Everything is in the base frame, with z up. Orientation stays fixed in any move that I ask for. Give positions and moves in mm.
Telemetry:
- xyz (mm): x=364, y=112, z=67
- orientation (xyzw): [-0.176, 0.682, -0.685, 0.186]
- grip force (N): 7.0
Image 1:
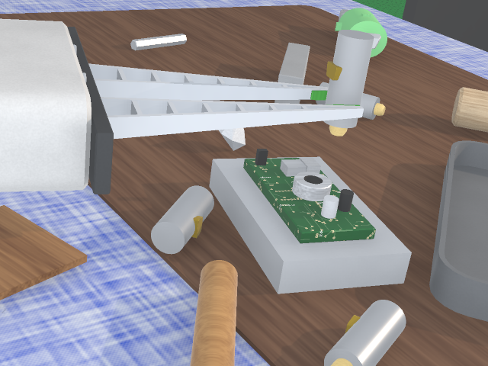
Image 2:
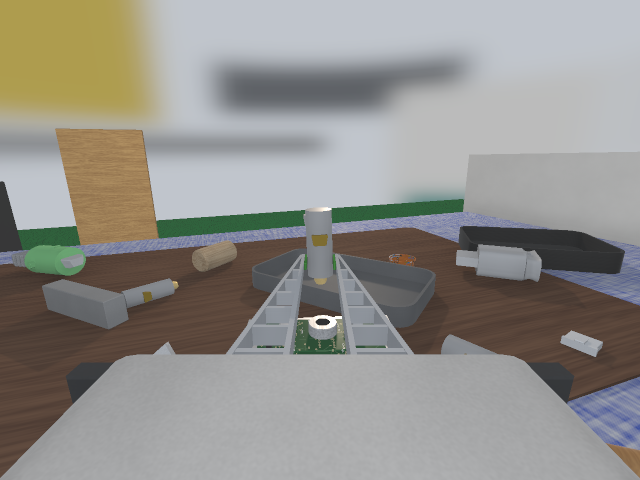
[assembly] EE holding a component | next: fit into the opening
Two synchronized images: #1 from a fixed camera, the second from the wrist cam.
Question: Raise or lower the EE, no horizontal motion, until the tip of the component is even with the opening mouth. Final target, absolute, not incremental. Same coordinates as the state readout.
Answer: x=364, y=112, z=44
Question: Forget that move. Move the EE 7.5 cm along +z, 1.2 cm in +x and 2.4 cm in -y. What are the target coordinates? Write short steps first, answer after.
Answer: Now at x=364, y=112, z=67
Move by x=12, y=-24, z=75
x: 364 + 12 = 376
y: 112 - 24 = 88
z: 67 + 75 = 142
=> x=376, y=88, z=142
